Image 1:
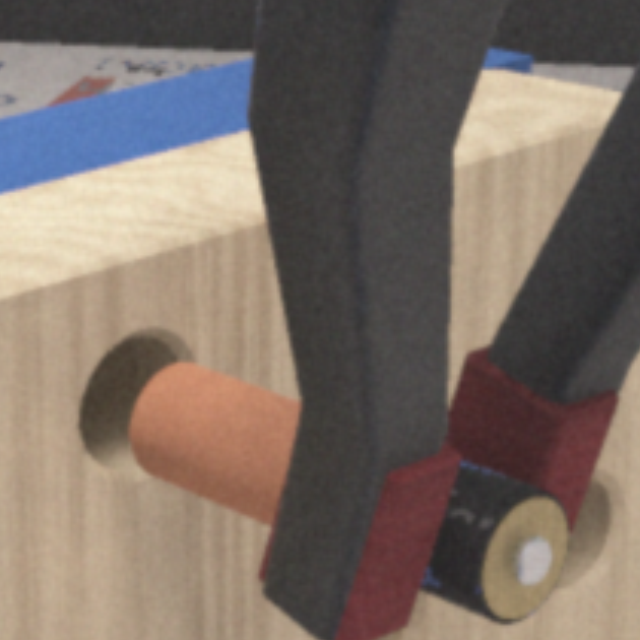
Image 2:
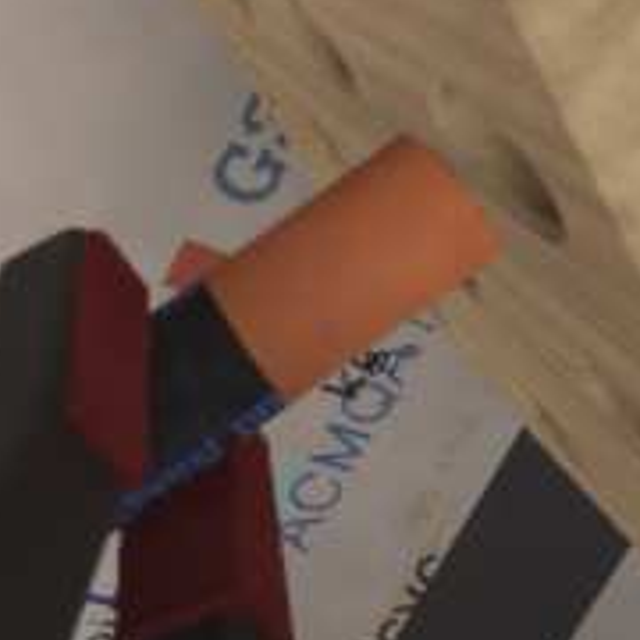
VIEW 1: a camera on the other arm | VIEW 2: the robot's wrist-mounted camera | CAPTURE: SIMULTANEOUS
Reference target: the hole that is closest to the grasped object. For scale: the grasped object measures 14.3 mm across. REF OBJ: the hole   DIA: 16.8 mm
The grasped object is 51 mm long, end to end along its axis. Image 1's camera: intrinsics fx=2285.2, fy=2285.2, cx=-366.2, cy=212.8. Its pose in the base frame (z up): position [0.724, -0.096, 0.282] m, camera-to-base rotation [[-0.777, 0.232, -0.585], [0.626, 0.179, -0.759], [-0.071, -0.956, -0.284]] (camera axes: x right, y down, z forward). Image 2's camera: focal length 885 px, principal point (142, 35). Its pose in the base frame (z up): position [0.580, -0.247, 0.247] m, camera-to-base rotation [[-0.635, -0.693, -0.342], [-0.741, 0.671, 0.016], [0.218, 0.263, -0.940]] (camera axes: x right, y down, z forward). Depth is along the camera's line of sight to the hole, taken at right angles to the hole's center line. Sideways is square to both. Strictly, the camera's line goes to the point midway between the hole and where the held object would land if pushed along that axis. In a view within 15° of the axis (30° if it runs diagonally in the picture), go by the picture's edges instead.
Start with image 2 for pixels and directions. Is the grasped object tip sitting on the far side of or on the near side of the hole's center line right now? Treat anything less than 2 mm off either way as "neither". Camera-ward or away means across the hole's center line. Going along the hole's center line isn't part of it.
neither
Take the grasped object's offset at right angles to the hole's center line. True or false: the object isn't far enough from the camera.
False
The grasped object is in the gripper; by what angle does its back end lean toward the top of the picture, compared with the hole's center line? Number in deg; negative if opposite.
0
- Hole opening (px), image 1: (140, 406)
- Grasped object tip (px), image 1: (172, 419)
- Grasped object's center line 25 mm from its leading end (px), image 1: (334, 483)
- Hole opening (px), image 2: (489, 159)
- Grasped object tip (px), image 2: (450, 191)
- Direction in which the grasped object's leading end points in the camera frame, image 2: [0.82, -0.57, 0.03]
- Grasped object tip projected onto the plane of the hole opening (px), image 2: (489, 162)
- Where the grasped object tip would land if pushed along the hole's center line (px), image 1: (144, 408)
